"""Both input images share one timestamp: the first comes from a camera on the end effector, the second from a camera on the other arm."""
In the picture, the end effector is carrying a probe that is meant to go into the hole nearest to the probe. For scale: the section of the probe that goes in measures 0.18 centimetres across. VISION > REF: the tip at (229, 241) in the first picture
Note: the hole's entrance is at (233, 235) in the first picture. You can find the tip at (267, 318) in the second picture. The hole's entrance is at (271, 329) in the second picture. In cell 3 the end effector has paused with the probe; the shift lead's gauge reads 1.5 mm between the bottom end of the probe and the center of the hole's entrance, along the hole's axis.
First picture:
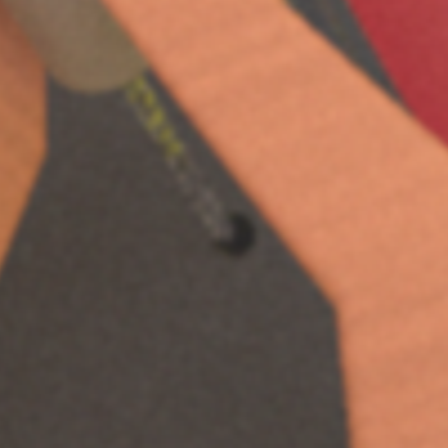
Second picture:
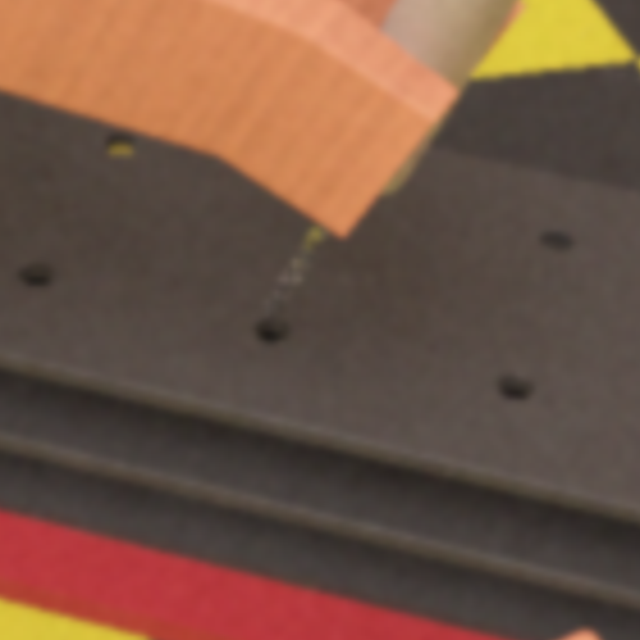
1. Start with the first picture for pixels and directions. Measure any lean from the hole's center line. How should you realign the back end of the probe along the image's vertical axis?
Tilt it down
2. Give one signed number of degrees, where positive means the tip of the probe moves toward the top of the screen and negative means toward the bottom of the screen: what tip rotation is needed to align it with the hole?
23
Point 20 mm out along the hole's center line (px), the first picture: (149, 222)
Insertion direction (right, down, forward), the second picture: [-0.09, 0.81, 0.58]
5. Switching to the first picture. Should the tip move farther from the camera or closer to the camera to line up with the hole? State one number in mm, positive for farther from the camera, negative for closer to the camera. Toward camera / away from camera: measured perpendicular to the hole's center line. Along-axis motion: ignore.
0.3
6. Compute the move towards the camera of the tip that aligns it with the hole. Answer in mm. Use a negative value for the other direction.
-0.3
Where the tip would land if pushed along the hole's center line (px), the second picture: (266, 327)
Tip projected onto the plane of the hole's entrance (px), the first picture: (235, 242)
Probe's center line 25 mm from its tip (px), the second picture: (326, 218)
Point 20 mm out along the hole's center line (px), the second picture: (282, 206)
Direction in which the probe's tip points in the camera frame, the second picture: [-0.31, 0.54, 0.78]
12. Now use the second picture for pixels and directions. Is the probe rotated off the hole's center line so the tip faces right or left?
Left
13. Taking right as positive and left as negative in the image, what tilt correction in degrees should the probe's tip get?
14°
